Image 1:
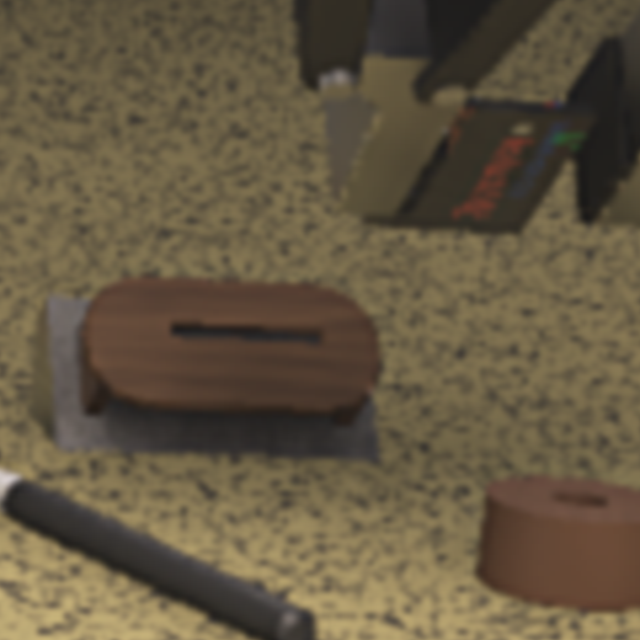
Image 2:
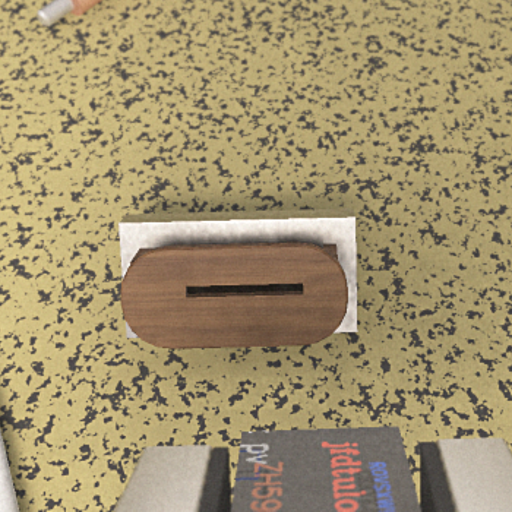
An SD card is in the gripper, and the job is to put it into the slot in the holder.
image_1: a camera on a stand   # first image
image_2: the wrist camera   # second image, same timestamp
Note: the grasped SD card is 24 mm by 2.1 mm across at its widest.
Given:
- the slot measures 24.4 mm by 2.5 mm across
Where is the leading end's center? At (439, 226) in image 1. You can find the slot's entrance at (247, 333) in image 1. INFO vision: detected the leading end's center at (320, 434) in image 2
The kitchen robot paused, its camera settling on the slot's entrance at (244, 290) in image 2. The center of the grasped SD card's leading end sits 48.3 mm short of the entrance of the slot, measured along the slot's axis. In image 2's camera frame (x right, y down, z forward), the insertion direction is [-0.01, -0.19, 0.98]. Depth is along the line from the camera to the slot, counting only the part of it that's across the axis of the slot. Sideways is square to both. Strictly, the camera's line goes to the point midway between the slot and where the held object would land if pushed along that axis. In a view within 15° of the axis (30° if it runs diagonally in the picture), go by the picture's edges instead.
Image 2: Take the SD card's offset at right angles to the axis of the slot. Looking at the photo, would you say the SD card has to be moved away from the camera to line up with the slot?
No

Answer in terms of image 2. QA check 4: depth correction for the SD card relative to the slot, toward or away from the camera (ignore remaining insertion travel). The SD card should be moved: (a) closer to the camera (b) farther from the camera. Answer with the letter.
a

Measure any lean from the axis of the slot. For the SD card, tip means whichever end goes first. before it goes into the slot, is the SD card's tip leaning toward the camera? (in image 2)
no

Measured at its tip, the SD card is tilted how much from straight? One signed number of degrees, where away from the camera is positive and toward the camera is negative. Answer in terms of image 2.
+2.7°

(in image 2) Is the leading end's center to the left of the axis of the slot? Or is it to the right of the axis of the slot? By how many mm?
15.9 mm right

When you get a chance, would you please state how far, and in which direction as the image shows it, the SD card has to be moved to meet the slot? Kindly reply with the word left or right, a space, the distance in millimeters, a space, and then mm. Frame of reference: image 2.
left 15.9 mm

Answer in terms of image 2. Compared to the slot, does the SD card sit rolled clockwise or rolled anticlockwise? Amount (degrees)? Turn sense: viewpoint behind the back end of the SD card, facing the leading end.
0.0°

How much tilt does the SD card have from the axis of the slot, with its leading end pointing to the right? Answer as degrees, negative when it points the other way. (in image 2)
-0.9

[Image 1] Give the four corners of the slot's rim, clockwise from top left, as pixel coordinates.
(170, 322), (322, 329), (324, 343), (171, 336)

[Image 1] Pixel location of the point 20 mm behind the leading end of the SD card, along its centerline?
(484, 151)

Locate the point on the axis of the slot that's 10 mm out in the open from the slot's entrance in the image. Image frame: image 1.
(264, 303)

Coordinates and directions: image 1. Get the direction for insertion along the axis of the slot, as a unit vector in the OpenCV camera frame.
[-0.17, 0.39, 0.91]

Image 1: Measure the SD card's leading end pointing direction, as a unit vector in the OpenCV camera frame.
[-0.19, 0.43, 0.88]

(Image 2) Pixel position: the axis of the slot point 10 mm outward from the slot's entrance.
(240, 307)

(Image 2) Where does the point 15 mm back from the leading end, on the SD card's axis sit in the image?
(323, 485)

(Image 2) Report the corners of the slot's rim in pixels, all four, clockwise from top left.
(185, 286), (303, 283), (303, 294), (186, 297)

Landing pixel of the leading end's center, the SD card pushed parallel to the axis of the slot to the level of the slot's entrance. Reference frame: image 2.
(318, 319)

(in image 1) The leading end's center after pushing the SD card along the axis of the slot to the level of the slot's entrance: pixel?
(345, 375)
